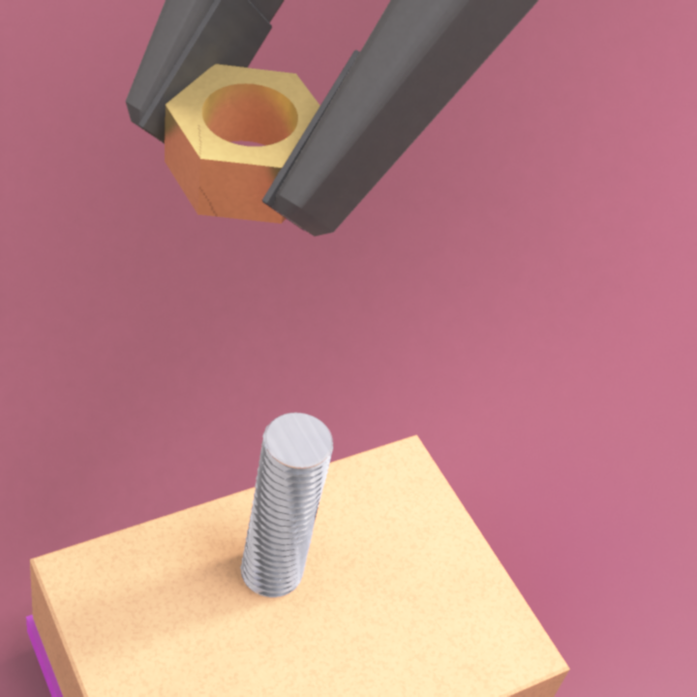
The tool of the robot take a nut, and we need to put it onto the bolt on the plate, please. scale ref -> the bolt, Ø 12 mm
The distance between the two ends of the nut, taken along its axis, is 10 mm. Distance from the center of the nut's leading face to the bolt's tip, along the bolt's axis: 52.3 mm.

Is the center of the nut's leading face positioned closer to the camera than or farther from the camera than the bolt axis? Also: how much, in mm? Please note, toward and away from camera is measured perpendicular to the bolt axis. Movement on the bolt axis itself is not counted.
3 mm farther

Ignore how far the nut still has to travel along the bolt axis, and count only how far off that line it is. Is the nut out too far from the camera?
Yes

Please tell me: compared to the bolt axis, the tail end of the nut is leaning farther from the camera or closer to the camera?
closer

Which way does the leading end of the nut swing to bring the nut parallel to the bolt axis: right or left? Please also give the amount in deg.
1.4° left

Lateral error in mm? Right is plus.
-14 mm

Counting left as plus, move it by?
-14 mm

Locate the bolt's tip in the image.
(299, 438)

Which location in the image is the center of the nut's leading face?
(245, 171)

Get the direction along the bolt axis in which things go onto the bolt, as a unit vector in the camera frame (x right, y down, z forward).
[-0.16, 0.67, 0.72]

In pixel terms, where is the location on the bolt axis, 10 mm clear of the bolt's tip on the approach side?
(306, 400)

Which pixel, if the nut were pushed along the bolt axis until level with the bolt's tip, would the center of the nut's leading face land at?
(215, 411)

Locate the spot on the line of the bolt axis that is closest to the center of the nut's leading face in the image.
(347, 202)
